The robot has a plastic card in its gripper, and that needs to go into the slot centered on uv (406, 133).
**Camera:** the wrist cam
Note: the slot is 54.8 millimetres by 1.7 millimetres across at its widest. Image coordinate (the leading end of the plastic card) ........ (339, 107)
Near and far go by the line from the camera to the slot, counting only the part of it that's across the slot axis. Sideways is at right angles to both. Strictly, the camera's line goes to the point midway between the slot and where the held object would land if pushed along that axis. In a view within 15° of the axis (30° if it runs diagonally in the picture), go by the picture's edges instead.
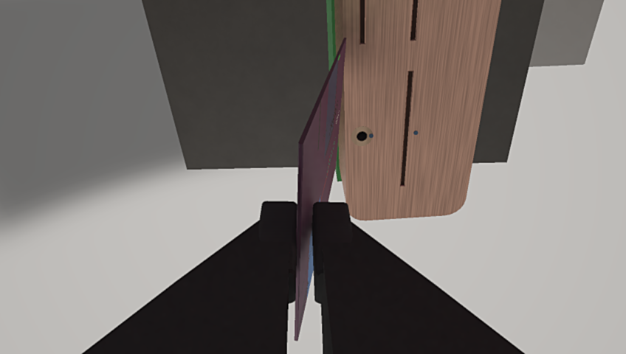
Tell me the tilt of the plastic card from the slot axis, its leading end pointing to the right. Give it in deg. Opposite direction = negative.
+10
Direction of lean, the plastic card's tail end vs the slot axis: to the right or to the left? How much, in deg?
10° left
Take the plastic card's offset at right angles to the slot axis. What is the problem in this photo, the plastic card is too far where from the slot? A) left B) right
A
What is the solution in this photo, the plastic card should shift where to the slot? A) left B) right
B
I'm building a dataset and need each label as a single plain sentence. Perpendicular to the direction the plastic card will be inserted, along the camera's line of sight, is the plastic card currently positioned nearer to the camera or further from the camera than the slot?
It is positioned nearer to the camera.
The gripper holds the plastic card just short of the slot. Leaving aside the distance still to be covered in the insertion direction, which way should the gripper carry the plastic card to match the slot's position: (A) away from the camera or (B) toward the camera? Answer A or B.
A
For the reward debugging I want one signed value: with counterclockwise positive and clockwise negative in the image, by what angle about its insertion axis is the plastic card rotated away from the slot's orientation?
-6°
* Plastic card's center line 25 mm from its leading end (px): (332, 134)
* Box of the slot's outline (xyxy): [401, 72, 413, 184]
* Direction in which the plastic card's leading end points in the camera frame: [0.16, -0.51, 0.85]
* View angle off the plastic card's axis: 22°
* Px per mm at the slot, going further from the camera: 2.0
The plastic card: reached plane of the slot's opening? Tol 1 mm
No
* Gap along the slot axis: 8 mm
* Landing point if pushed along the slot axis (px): (338, 100)
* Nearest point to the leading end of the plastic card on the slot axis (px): (411, 141)
